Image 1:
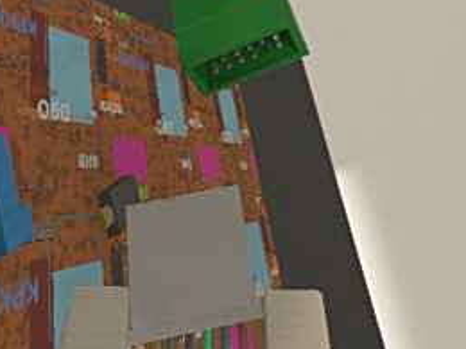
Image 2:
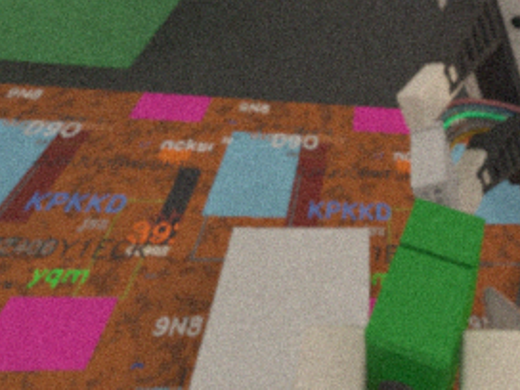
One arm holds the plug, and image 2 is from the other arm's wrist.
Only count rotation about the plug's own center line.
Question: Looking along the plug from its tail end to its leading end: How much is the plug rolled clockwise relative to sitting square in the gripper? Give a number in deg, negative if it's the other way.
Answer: -4
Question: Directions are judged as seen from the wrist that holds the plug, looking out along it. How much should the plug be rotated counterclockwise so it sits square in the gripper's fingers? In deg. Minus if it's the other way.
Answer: -4
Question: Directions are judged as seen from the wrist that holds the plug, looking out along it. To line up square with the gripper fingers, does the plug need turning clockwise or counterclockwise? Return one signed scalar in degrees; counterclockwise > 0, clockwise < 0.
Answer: -4
